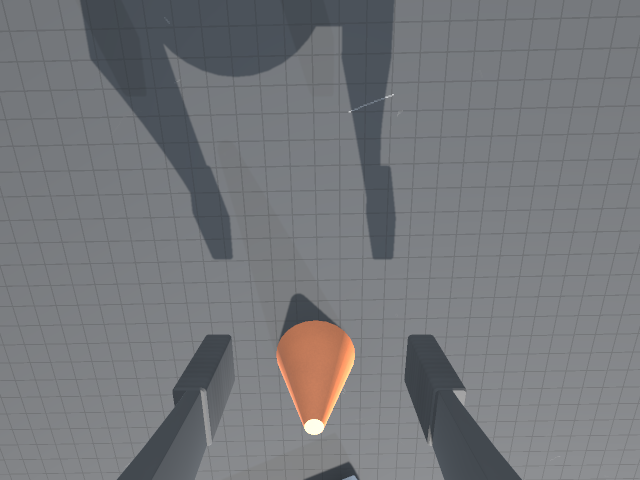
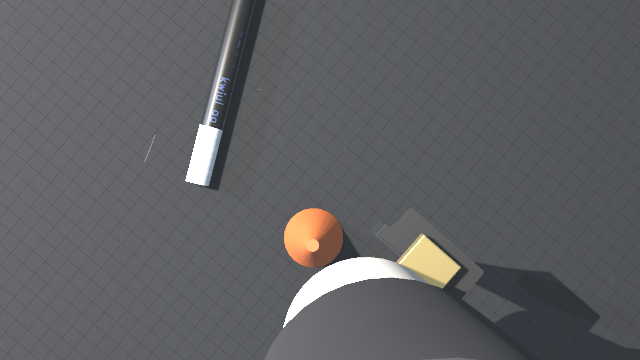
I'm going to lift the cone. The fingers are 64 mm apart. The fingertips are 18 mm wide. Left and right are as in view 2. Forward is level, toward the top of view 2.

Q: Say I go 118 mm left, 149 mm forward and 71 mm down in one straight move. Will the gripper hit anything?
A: Yes.
